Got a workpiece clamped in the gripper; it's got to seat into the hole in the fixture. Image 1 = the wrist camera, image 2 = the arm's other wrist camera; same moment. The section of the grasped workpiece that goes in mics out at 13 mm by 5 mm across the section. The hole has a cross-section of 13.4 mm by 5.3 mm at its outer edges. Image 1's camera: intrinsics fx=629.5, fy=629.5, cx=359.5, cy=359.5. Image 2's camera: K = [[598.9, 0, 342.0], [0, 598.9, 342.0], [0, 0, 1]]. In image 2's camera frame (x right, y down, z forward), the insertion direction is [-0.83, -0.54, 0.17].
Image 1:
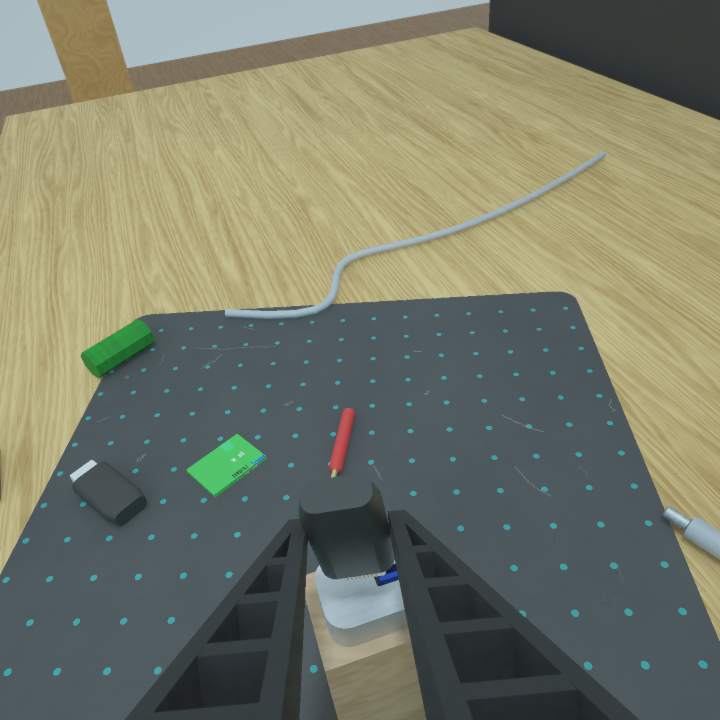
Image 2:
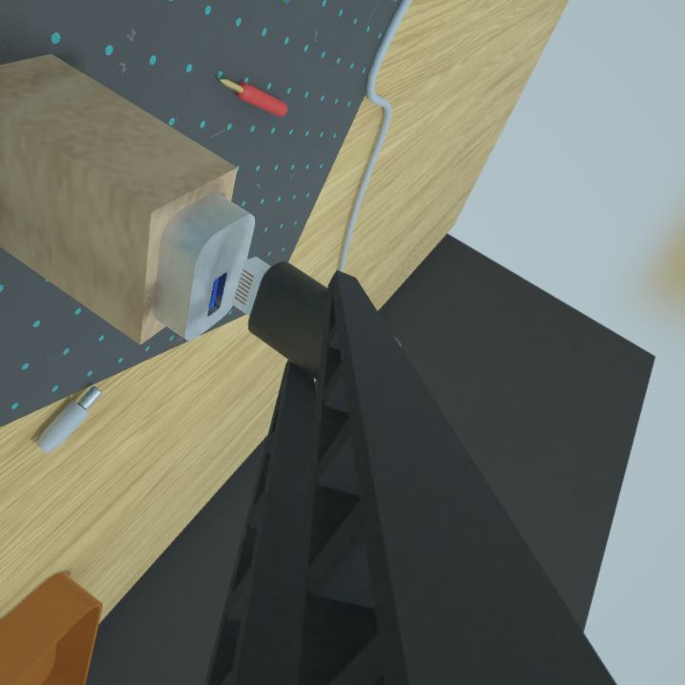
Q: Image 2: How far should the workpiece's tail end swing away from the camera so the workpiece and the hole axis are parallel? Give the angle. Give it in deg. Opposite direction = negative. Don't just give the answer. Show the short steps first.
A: Tip at [244, 280]
20 mm back along its center line: [305, 322]
If it were straight, that would be at [310, 323]
The difference has a component of 3.2 px closer to the camera
At about 1.0 px/mm, that's 3.2 / 1.0 = 3.2 mm
Its tail end leans asin(3.2 / 20) = 9° that way, so its tip points farther from the camera
Final answer: +9

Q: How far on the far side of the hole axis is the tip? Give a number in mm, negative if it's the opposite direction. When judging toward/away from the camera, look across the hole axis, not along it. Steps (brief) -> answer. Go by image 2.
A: Image 2: tip at [244, 280], hole at [217, 294]
Image 1: tip at [361, 570], hole at [396, 571]
Let g be the gap along the axis, d the offset away from image 2's camera, and s the offset downward in image 2
s ≈ -6.7 mm
In image 2 it looks 3.5 mm out along the axis: 0.93 g + 0.38 d + 0.01 s = 3.5
In image 1 it looks 1.2 mm out along the axis: 0.53 g + 0.73 d - 0.43 s = 1.2
Solving: g = 6.8 mm, d = -7.2 mm
Final answer: -7.2

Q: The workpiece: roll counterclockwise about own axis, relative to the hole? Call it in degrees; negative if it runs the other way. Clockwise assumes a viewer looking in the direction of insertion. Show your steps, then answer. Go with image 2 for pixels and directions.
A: Across its tip, its midline runs from [237, 302] to [250, 257]
Matched to the hole, that would run from [241, 300] to [246, 259]
So it's rolled about 13° clockwise
Final answer: -13

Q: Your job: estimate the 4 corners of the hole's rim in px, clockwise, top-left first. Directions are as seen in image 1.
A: [371, 571], [415, 556], [421, 572], [377, 587]

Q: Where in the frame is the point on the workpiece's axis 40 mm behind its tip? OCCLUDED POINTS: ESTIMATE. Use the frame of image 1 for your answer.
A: [337, 498]

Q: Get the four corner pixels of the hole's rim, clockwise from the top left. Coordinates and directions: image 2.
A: [214, 280], [227, 271], [219, 307], [207, 317]

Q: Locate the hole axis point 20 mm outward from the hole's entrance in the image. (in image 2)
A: [279, 336]

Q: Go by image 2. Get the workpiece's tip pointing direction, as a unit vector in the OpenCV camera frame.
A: [-0.78, -0.53, 0.33]

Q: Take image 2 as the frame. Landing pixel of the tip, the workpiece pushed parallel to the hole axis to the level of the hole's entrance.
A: [222, 266]

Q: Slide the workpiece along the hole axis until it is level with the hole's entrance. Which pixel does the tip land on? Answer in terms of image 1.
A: [363, 583]

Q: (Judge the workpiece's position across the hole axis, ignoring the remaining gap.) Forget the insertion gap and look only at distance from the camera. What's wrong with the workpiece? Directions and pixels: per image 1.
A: Too close to the camera.

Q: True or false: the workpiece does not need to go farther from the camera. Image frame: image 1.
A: False
